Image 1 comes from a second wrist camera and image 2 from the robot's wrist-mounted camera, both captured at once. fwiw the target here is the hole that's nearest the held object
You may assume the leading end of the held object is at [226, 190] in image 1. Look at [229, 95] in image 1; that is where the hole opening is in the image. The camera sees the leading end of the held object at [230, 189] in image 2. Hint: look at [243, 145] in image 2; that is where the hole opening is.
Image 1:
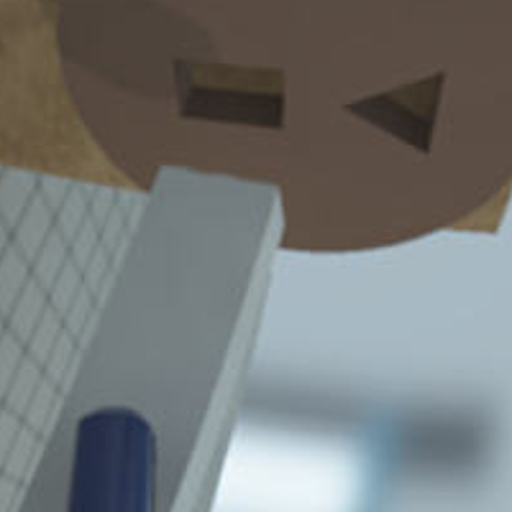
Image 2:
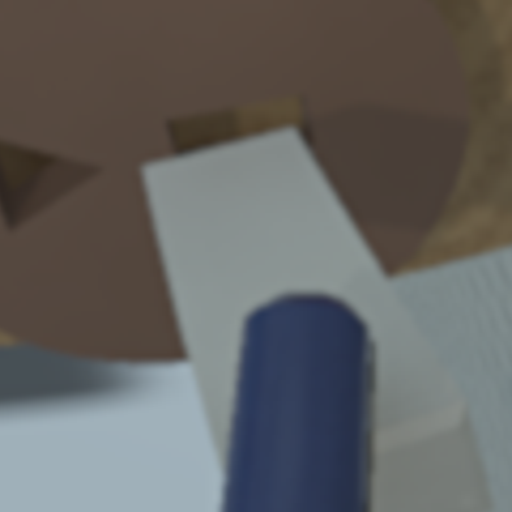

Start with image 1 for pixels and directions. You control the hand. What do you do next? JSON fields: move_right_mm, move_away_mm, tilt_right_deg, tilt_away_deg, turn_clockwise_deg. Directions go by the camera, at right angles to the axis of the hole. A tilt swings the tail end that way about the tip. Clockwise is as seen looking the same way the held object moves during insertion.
{"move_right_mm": -3.6, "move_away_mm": -4.4, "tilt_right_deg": 1, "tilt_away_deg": -15, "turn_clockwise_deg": 2}
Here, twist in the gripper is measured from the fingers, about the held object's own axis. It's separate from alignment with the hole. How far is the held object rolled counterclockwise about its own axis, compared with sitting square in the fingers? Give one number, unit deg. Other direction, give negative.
2.0
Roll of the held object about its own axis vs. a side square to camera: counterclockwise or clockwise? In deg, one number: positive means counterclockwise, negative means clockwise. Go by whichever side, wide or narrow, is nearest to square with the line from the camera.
16.1
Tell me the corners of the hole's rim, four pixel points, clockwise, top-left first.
[173, 58], [284, 69], [283, 129], [179, 117]
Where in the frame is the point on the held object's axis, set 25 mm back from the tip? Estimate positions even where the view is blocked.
[161, 374]
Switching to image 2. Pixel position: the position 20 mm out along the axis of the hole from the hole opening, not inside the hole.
[275, 270]
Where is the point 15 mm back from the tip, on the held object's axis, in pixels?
[260, 263]
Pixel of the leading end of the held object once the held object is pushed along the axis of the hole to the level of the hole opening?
[214, 112]
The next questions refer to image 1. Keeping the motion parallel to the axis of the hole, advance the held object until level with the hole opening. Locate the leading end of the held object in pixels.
[247, 124]
